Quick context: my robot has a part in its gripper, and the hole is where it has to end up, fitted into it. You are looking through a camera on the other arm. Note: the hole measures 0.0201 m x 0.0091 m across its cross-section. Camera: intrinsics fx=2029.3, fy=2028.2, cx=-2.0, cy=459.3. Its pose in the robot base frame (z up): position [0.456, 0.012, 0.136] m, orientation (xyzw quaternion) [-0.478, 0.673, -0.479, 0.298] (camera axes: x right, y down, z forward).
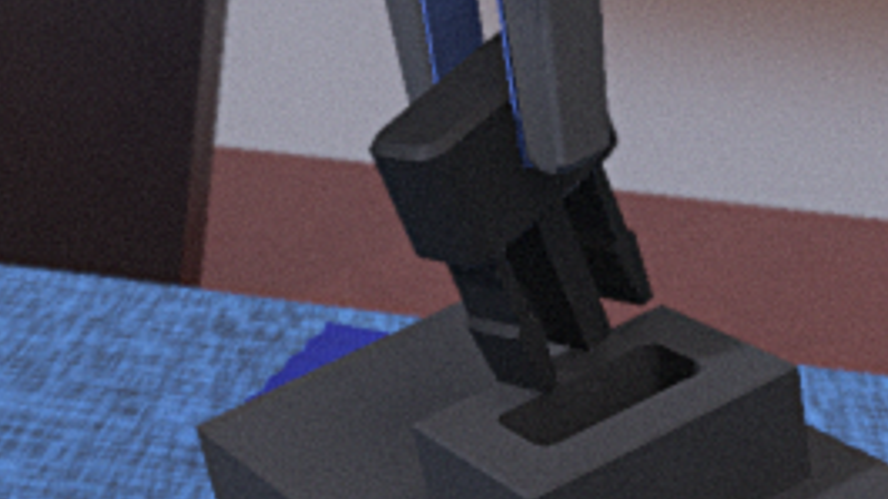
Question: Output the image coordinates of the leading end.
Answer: [575, 338]
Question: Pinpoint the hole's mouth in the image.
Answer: [599, 393]
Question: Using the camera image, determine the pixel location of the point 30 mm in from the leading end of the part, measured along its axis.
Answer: [476, 98]
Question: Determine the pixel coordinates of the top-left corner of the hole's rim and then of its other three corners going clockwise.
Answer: [490, 419], [652, 340], [710, 368], [543, 450]
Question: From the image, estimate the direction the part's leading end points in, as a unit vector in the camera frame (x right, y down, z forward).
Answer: [0.46, 0.76, 0.47]
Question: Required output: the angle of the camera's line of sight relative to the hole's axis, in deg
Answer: 60°
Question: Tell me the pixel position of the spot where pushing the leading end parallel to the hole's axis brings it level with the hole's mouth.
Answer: [577, 353]
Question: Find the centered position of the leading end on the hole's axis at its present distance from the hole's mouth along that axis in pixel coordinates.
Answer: [596, 378]
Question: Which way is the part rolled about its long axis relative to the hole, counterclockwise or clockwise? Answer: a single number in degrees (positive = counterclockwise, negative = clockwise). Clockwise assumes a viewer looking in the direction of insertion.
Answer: 11
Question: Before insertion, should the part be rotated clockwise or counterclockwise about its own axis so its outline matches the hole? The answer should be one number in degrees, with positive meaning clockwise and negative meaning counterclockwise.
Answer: 11
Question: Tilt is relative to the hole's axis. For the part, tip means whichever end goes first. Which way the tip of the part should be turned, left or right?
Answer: It should be turned to the left.
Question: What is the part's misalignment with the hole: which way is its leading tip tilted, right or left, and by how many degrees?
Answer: Right, 10 degrees
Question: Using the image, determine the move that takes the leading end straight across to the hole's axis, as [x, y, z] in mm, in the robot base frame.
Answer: [-8.5, 3.3, -1.3]
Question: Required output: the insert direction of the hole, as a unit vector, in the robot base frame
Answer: [0.00, -0.36, -0.93]
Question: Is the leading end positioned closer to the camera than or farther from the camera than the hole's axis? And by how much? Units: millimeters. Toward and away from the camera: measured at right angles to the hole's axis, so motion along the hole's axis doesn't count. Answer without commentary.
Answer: Farther, 9 mm
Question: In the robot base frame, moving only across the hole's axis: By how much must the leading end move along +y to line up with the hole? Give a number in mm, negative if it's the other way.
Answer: 3
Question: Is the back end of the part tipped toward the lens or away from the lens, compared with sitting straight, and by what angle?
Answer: Toward the lens, 4°
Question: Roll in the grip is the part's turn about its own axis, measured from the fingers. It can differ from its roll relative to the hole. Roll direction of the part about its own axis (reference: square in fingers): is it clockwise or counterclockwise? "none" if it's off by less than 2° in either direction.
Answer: Counterclockwise
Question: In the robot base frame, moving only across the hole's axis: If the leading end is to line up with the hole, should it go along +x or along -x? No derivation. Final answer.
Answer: -x
